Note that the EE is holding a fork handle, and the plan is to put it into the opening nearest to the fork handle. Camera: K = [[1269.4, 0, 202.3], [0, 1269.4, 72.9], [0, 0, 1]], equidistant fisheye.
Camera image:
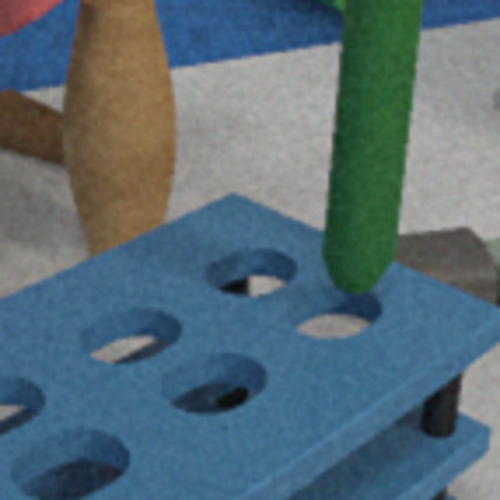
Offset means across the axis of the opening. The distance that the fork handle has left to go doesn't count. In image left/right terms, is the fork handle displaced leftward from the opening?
No
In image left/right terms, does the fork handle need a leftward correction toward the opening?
Yes
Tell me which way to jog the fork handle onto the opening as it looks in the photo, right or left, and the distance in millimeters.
Left, 3 millimeters
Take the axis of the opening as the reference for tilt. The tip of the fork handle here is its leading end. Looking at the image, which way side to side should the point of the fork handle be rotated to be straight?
Right
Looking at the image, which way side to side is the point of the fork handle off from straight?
Left
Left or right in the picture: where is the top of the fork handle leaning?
Right
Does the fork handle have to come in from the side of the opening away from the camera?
No
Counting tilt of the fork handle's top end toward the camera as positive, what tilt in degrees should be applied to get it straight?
3°
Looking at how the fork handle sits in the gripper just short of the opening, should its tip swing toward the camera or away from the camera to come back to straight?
Its tip should swing 3° away from the camera.
